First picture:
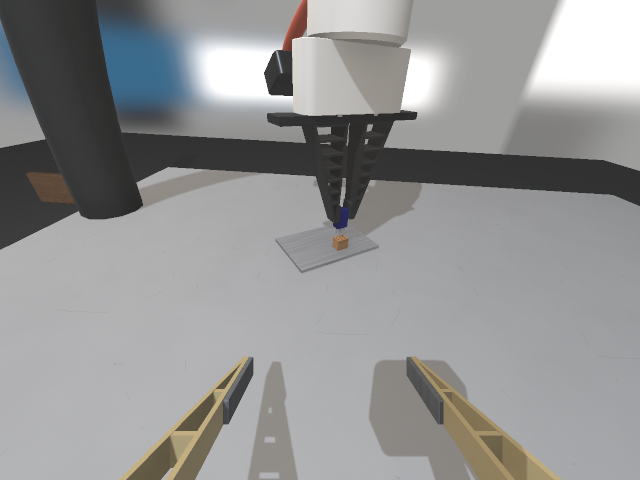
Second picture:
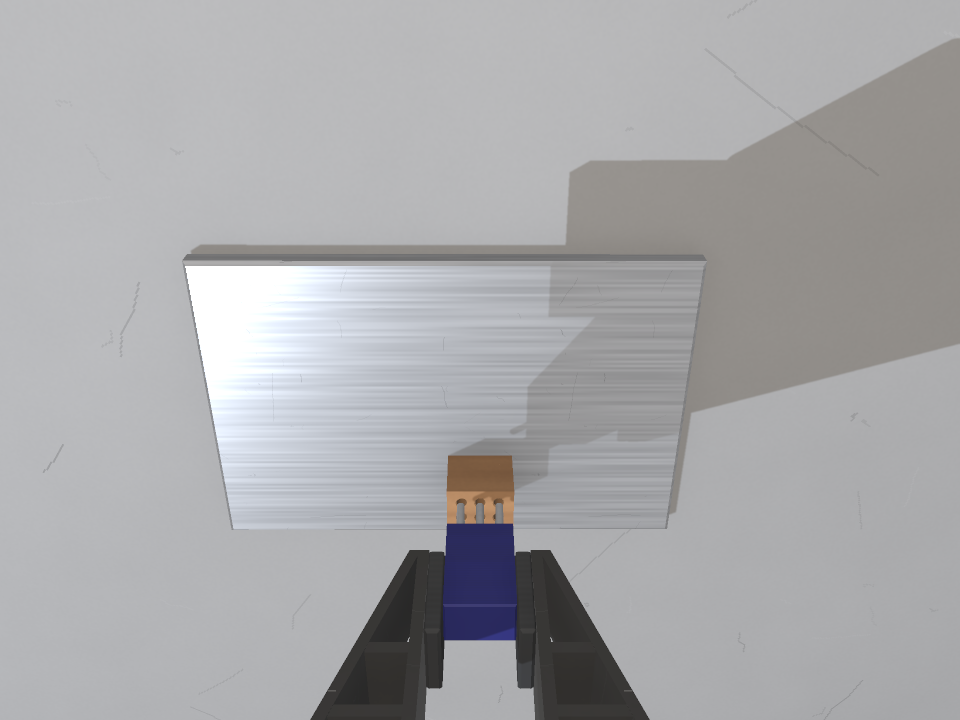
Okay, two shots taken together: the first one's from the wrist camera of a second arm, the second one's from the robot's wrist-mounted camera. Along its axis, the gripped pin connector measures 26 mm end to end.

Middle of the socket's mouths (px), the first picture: (340, 237)
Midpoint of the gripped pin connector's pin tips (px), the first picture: (339, 232)
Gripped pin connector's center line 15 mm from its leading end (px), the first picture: (340, 219)
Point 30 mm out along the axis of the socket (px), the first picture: (343, 210)
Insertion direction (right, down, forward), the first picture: [-0.04, 0.85, 0.53]
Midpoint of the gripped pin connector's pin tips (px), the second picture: (480, 513)
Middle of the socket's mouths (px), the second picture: (480, 510)
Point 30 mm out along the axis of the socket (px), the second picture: (482, 633)
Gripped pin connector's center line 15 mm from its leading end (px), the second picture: (480, 571)
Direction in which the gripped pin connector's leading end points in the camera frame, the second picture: [0.00, -0.50, 0.87]
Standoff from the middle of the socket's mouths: 4.4 mm
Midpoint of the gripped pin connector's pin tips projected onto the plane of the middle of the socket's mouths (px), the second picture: (479, 498)
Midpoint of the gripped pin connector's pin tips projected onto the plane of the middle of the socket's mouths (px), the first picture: (339, 236)
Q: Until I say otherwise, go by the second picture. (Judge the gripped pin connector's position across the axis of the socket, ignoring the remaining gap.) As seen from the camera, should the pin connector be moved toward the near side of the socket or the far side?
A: far
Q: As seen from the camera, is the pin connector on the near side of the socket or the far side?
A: near
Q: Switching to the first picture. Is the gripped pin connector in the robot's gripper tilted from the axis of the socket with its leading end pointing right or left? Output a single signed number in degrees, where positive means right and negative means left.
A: 0.4
